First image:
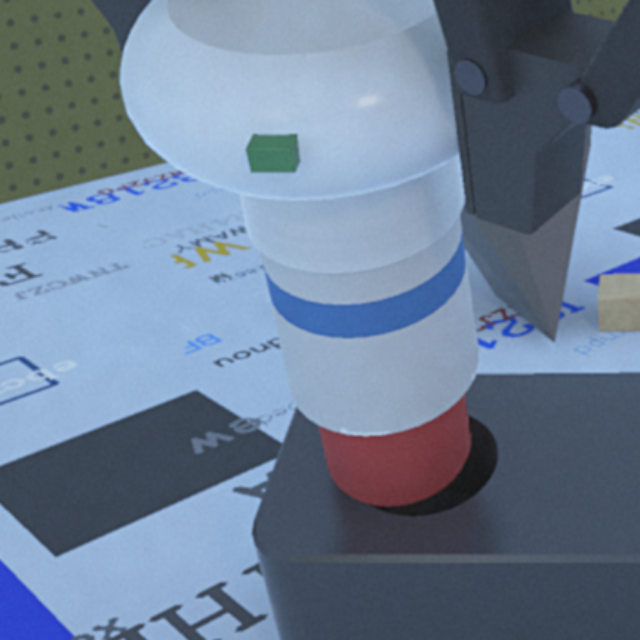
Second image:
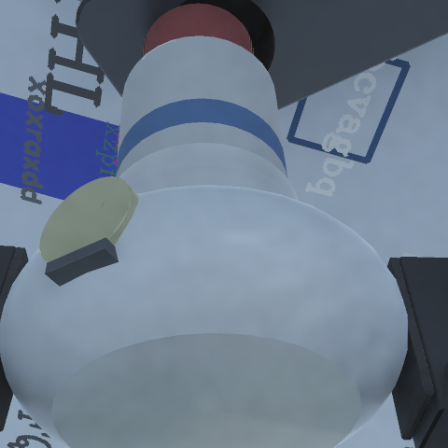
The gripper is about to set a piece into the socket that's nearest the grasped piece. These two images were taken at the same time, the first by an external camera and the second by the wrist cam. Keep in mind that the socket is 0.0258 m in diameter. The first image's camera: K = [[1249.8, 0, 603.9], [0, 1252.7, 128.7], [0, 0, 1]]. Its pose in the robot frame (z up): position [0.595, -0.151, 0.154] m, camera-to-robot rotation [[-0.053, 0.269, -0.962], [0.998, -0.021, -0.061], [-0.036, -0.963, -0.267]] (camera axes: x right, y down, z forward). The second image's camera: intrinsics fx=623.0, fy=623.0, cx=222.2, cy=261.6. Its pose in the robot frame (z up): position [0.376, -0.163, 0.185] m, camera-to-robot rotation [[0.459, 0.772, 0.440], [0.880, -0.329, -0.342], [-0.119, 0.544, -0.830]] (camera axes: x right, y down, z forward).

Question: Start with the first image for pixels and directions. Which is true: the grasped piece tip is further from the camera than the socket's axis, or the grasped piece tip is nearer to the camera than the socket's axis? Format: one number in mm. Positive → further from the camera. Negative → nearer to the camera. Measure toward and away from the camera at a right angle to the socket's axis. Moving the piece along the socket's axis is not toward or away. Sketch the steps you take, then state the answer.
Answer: The first image: tip at [399, 452], socket at [425, 460]
The second image: tip at [198, 54], socket at [218, 47]
Let g be the gap along the axis, d the offset away from the first image's camera, and s the offset to the right in the first image
s ≈ -4.1 mm
In the first image it looks 2.3 mm out along the axis: 0.73 g + 0.69 d + 0.01 s = 2.3
In the second image it looks 1.5 mm out along the axis: 0.45 g - 0.62 d - 0.64 s = 1.5
Solving: g = 0.9 mm, d = 2.5 mm
=> 2.5
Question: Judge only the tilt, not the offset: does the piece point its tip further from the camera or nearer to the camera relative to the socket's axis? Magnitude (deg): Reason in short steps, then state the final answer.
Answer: Tip at [399, 452]
50 mm back along its center line: [360, 226]
If it were straight, that would be at [358, 215]
The difference has a component of 10.6 px nearer to the camera
At about 3.45 px/mm, that's 10.6 / 3.45 = 3.1 mm
Its tail end leans asin(3.1 / 50) = 4° that way, so its tip points further from the camera
=> further, 4°
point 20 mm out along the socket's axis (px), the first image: [411, 372]
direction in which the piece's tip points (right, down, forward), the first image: [0.03, 0.84, 0.55]
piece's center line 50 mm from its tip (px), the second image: [202, 203]
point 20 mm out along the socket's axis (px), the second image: [217, 94]
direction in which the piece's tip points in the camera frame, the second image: [-0.04, -0.75, 0.67]
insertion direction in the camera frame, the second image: [0.00, -0.72, 0.70]
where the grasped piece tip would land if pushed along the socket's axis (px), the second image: [198, 52]
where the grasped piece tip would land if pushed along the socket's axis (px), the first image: [400, 455]
